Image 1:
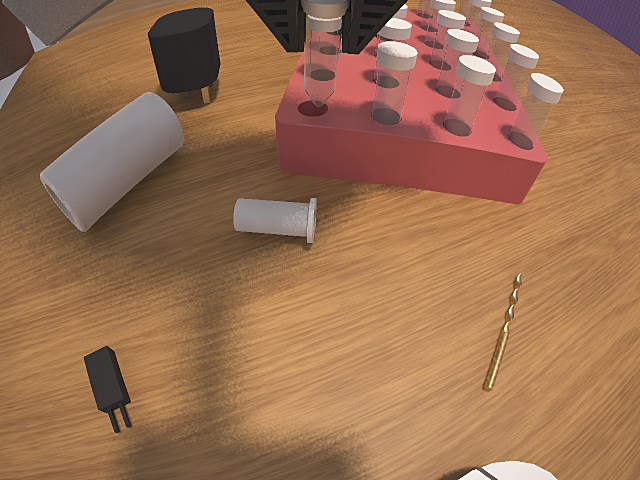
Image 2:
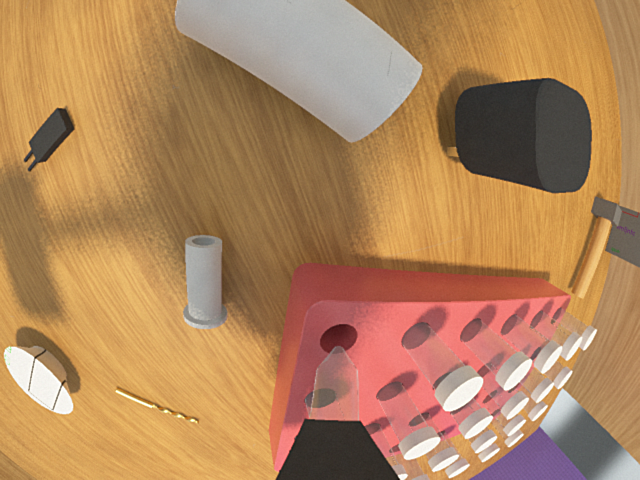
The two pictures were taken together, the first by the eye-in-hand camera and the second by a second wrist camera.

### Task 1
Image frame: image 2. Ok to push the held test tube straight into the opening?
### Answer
No. Swing the held test tube's back end 17° right and 6° to the far side, pivoting on its tip. Move the held test tube 2 mm right and 2 mm to the near side. Then push it straight in.
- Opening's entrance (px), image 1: [312, 108]
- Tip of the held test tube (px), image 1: [318, 104]
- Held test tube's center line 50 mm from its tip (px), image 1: [324, 14]
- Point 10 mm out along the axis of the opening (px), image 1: [313, 89]
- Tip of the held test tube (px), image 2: [338, 349]
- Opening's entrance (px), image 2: [339, 339]
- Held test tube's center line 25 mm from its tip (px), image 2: [335, 407]
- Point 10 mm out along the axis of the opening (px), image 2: [347, 358]
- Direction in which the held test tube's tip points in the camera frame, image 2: [0.09, -0.33, 0.94]
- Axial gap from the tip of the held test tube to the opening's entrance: 2 mm
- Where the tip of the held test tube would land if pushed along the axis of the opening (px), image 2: [336, 345]
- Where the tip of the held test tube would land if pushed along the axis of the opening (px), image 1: [318, 108]
